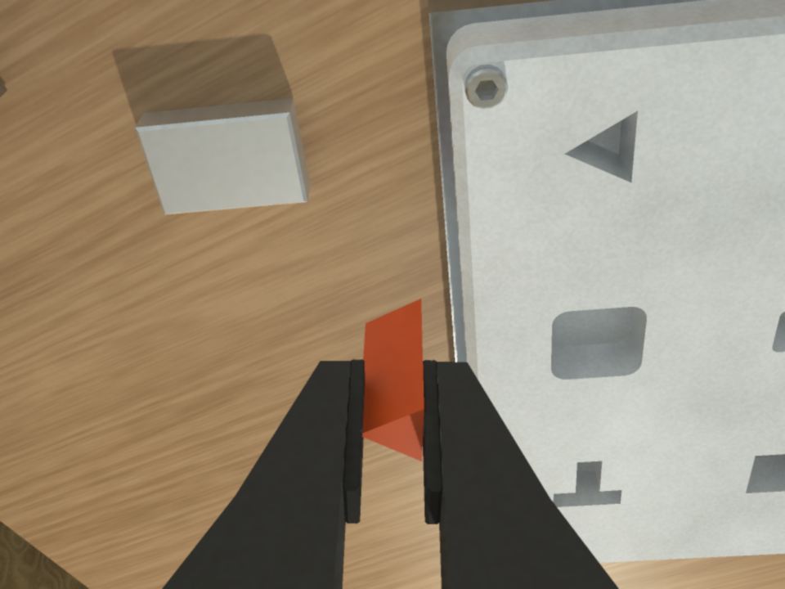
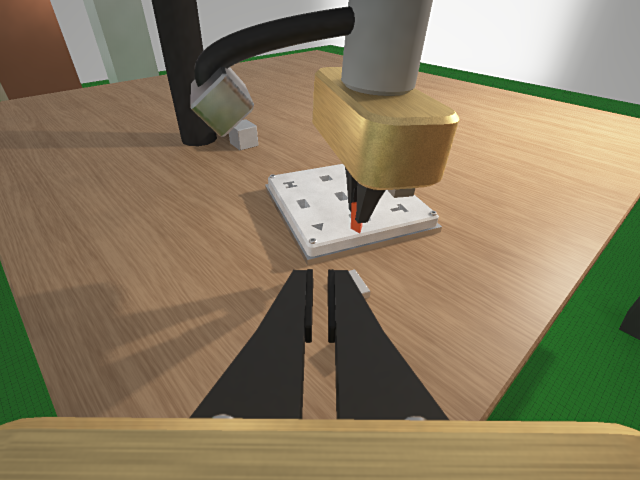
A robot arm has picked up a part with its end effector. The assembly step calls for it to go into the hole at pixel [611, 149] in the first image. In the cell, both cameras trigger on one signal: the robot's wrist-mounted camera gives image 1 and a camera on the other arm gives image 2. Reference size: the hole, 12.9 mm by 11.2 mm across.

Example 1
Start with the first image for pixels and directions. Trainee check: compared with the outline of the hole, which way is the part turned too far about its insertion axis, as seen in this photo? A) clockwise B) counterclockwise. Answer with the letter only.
A
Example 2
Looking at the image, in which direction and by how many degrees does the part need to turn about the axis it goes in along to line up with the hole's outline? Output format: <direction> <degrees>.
counterclockwise 6
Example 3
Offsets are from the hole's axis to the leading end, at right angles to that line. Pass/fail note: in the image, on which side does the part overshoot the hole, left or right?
Left
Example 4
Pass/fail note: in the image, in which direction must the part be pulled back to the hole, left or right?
Right
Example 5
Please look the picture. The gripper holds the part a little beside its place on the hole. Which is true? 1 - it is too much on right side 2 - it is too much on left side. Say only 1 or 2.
2
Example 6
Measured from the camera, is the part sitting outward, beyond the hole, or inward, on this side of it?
Outward
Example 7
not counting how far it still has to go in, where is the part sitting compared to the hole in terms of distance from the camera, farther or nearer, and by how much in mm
farther, 15.9 mm
